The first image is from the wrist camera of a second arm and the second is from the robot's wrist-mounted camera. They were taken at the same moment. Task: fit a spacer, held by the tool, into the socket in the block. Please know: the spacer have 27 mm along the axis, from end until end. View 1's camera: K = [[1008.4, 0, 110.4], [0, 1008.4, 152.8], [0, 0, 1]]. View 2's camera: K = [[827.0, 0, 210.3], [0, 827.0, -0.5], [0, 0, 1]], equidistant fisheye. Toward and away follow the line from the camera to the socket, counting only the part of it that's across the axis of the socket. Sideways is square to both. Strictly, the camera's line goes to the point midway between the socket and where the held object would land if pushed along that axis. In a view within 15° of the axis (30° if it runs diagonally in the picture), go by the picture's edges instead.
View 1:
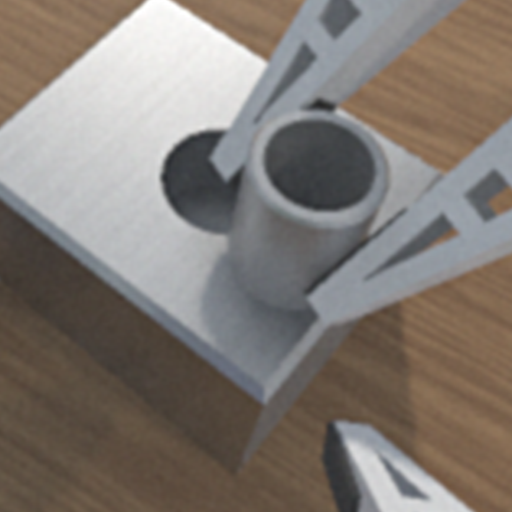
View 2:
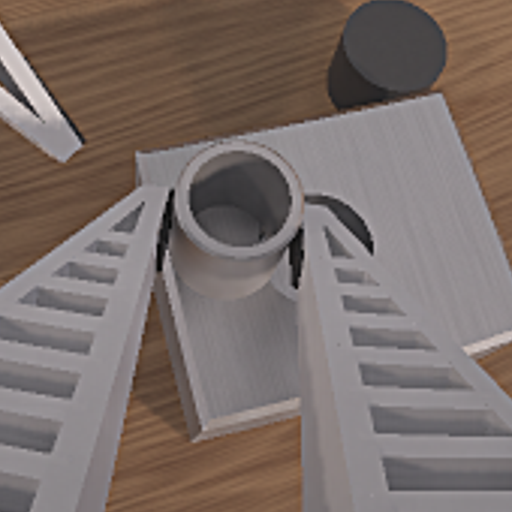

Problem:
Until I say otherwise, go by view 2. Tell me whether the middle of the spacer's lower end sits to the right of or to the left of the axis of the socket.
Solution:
left
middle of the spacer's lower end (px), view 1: (288, 252)
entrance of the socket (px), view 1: (224, 179)
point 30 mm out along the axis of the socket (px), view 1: (246, 71)
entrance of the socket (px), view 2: (316, 248)
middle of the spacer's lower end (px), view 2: (224, 246)
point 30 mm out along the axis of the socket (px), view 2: (353, 193)
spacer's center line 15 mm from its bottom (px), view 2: (232, 221)
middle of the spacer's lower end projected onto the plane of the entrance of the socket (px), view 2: (224, 246)
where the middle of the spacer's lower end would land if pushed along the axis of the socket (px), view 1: (288, 253)
